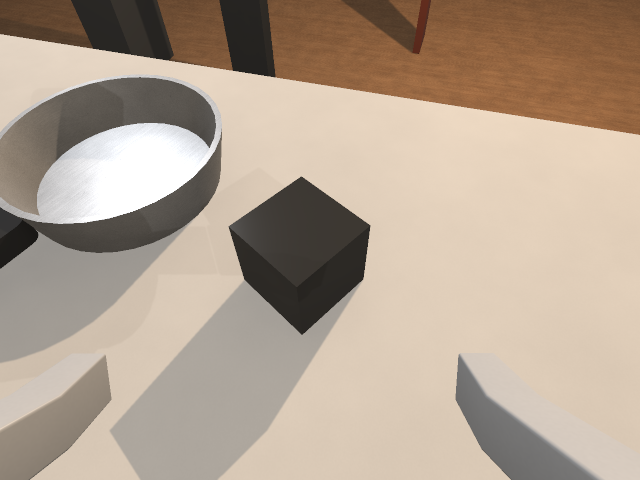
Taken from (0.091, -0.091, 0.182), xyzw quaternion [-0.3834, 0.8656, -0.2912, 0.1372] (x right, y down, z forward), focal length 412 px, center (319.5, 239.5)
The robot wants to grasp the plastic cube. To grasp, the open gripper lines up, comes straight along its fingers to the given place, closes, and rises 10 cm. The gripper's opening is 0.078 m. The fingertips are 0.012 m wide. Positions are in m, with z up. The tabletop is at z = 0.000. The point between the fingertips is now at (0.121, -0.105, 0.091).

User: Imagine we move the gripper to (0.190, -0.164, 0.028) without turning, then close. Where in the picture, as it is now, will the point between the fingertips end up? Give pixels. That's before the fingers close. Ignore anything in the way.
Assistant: (299, 233)

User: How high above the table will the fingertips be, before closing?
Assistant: 0.028 m

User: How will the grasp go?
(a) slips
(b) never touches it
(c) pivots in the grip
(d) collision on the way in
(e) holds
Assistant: e

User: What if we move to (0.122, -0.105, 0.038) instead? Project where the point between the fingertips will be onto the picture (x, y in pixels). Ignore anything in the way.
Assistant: (292, 429)
